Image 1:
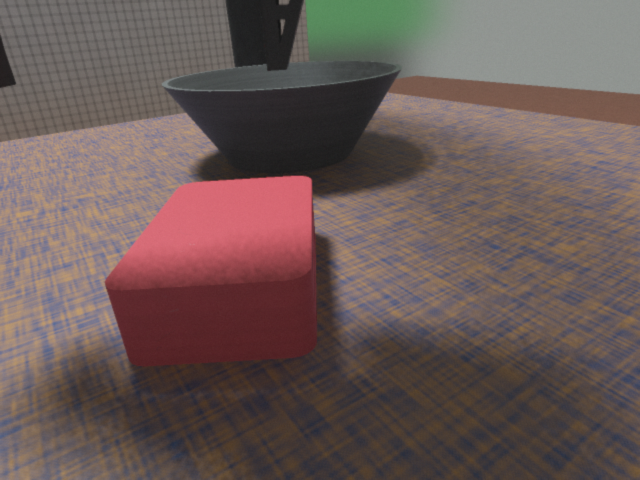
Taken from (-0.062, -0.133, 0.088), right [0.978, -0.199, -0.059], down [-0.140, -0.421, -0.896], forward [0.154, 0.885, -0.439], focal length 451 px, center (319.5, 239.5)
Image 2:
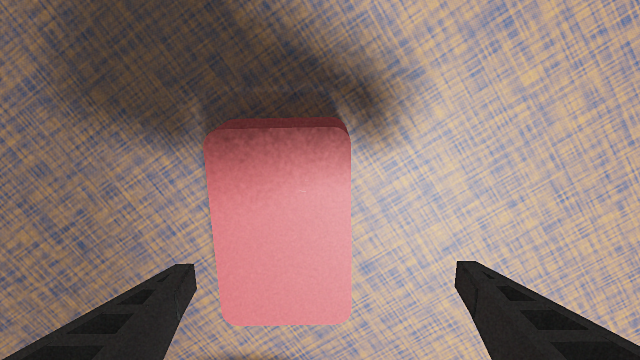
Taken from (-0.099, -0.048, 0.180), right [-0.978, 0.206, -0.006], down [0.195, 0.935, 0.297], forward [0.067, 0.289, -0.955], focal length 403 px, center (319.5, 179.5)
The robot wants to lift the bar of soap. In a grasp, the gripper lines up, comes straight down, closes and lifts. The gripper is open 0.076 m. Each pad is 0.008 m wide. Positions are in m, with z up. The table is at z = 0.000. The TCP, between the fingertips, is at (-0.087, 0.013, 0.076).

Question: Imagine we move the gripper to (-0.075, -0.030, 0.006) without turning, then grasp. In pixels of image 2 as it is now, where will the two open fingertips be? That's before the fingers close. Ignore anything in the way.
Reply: (188, 111) and (364, 108)

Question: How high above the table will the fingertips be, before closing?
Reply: 0.006 m

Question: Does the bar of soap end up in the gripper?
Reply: No.
